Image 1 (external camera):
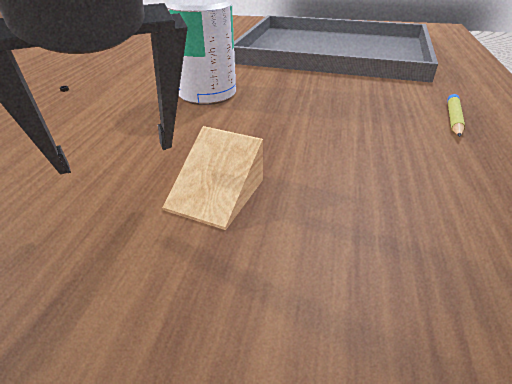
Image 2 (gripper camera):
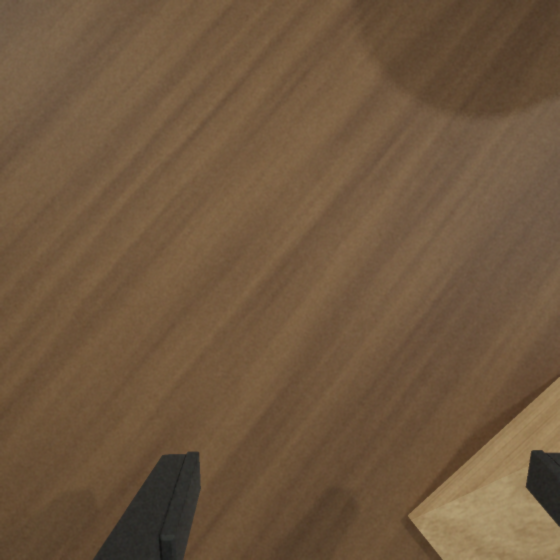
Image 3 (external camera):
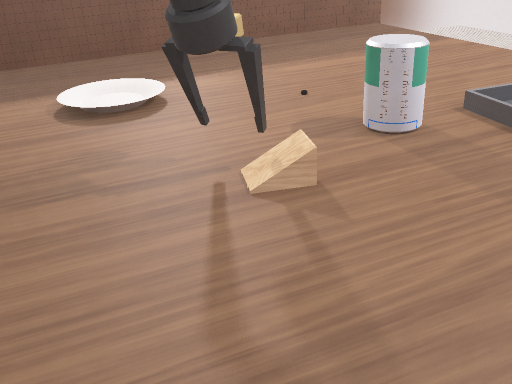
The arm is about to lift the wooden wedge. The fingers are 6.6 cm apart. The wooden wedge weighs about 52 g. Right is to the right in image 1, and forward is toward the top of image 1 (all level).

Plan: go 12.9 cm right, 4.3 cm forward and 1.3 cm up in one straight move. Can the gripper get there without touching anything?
Yes.
